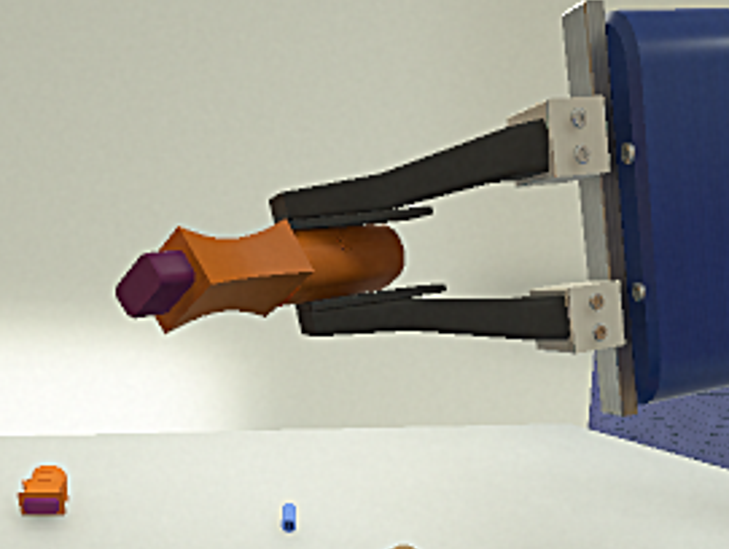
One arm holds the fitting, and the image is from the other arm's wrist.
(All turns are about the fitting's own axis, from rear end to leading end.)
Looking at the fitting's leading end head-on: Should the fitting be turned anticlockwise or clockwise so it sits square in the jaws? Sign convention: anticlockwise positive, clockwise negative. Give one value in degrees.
-24
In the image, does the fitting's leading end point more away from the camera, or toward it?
toward
